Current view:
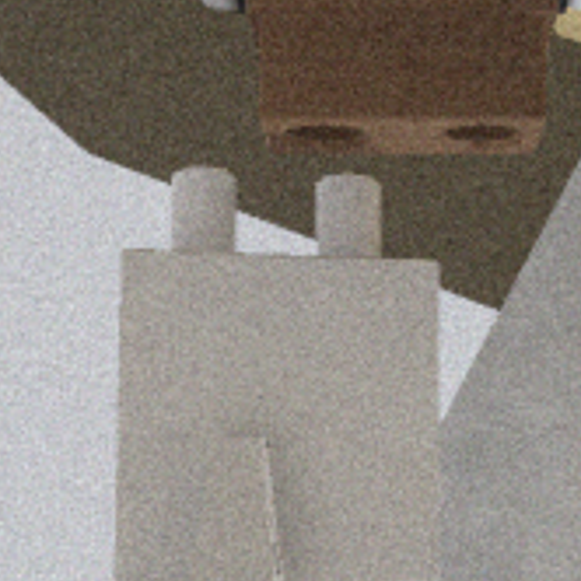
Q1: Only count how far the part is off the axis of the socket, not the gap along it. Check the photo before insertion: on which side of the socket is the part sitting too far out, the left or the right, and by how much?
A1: The left, 16.1 mm
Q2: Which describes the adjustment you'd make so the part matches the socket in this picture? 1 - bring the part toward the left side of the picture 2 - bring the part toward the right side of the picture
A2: 2
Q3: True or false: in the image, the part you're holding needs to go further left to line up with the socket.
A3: False
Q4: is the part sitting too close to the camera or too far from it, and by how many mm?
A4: too far from the camera, 13.5 mm
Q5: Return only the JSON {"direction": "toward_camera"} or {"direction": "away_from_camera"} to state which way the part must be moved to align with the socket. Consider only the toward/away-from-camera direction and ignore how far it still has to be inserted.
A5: {"direction": "toward_camera"}
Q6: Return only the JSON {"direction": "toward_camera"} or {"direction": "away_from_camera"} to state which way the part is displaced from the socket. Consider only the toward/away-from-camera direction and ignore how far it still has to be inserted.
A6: {"direction": "away_from_camera"}
